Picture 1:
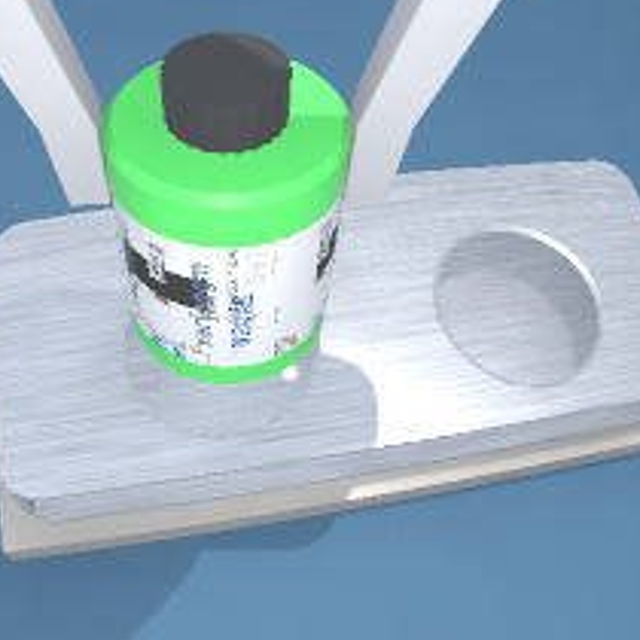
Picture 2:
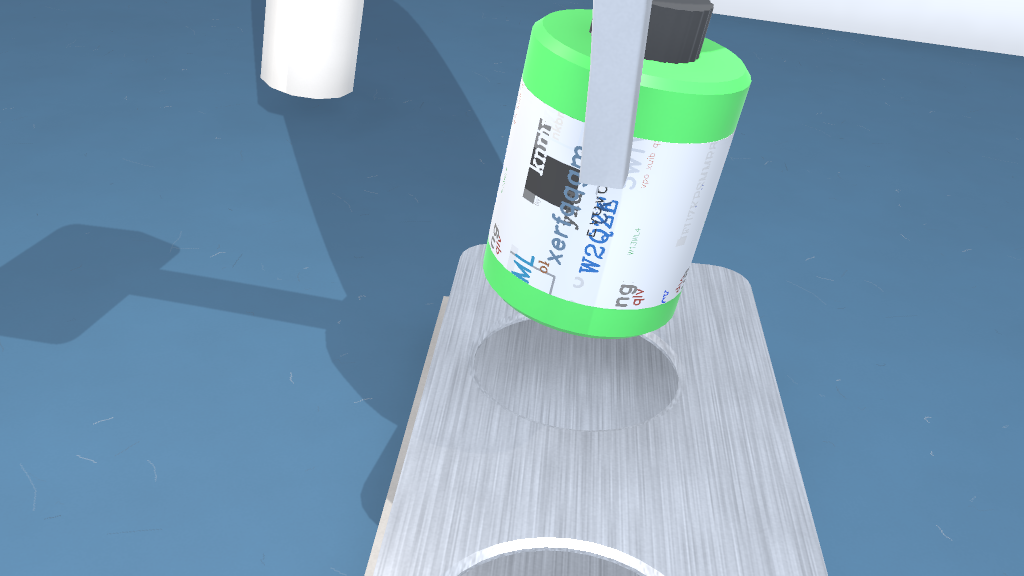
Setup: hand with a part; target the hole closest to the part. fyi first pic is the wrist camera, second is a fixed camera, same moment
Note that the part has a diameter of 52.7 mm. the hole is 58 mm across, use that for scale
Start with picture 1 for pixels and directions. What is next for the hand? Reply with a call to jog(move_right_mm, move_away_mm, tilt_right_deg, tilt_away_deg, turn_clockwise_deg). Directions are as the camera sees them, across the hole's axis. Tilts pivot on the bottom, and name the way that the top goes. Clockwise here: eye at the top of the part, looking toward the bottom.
jog(-2.6, 1.7, 1, -7, 0)
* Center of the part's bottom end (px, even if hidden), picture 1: (228, 305)
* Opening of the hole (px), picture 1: (218, 343)
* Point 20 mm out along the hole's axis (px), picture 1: (218, 311)
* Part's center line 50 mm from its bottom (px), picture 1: (227, 172)
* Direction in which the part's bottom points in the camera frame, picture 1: [0.02, 0.51, 0.86]
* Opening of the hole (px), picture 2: (576, 364)
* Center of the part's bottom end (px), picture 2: (578, 286)
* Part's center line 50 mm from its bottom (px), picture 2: (625, 112)
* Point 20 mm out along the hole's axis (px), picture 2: (583, 303)
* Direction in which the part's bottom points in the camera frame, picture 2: [-0.20, 0.85, 0.50]
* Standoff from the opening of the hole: 26.1 mm
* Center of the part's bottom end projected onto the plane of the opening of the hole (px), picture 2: (568, 367)
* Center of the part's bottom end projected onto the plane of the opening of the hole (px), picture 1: (227, 348)
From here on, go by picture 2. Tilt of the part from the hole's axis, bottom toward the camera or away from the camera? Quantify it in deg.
0°
